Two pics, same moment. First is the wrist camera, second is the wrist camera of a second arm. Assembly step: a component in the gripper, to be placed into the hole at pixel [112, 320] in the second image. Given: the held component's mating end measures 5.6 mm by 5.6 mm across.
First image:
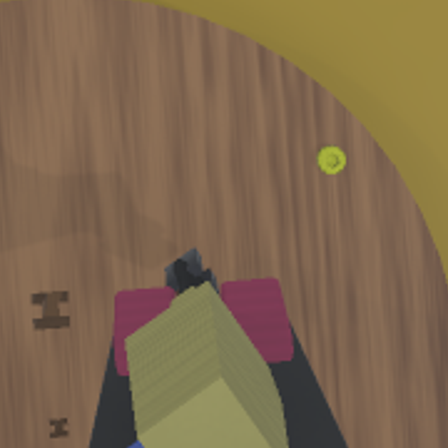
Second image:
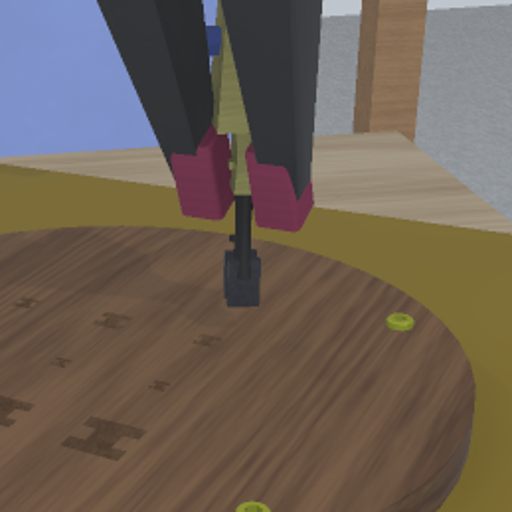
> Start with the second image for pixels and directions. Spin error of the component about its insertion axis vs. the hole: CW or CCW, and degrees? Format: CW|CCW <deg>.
CCW 31
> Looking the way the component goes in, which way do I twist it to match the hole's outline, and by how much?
Clockwise, 31°
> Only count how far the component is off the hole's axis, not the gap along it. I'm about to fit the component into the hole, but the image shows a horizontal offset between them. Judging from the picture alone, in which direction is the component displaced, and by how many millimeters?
Right, 22.9 mm.
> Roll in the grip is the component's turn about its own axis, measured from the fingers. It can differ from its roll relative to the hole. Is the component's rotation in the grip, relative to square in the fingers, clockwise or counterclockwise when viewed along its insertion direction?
Counterclockwise
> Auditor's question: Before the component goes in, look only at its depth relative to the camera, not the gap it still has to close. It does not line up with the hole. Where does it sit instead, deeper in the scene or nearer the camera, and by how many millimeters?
Nearer the camera, 4.2 mm
